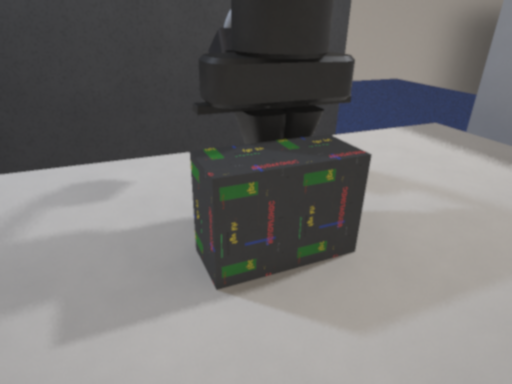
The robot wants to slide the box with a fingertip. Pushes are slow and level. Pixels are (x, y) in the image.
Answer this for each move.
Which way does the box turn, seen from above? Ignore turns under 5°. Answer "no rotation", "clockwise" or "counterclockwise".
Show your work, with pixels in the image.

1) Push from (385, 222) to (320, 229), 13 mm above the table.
Center of mass: (278, 205)
Looking along the push, its line passes 1 mm right of the center of mass.
That leaves almost no lever to turn it.
Answer: no rotation
